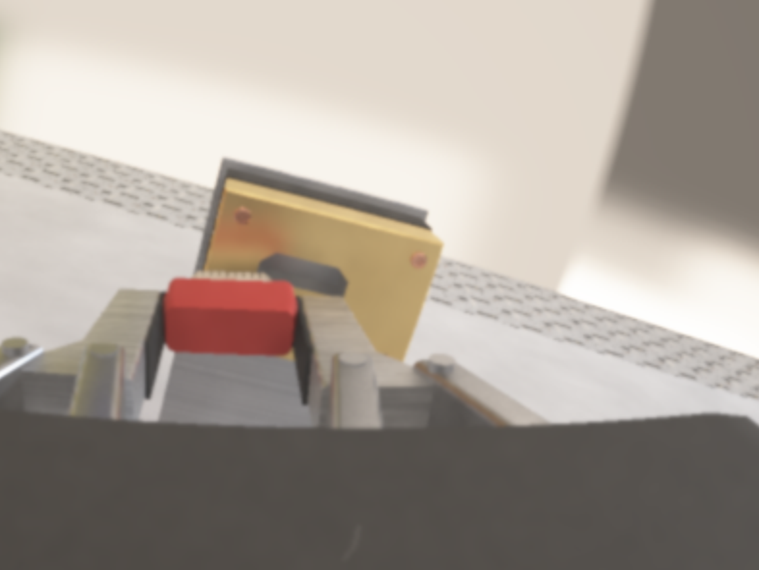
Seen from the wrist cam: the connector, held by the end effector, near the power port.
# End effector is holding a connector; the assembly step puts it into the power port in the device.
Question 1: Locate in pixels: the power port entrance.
(303, 274)
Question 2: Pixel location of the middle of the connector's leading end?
(231, 286)
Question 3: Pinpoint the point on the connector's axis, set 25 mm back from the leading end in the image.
(229, 325)
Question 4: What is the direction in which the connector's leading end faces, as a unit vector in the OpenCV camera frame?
[0.03, -0.26, 0.96]
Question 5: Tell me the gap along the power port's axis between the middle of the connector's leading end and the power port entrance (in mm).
4 mm
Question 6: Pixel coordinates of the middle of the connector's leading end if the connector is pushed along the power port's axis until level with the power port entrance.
(231, 281)
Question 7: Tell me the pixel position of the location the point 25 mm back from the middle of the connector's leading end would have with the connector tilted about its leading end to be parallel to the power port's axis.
(227, 326)
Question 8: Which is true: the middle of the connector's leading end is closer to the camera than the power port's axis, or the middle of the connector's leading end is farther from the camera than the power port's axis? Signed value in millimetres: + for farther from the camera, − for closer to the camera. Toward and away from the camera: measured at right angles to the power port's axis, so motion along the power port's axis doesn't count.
0
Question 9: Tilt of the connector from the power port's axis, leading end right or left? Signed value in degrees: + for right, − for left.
-1
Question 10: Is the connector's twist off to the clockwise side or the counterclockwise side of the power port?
counterclockwise
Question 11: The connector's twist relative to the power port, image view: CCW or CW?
CCW
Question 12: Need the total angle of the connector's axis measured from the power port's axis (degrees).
1°
